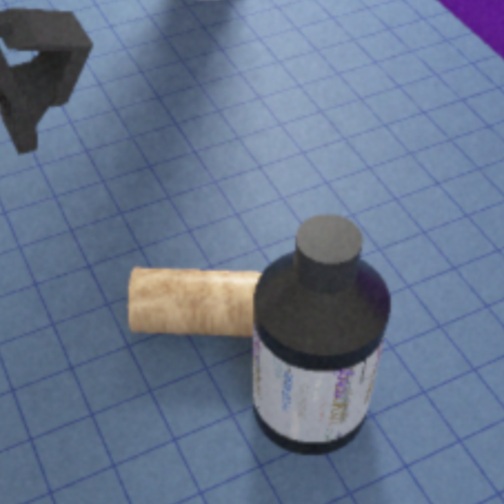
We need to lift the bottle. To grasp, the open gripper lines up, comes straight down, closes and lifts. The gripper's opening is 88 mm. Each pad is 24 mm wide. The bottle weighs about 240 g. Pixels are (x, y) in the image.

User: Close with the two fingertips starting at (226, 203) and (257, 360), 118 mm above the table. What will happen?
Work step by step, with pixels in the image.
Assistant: Way in: clear.
Between the pads: nothing. They close 12 mm to the side of it.
Answer: The fingers miss it, and close on air.
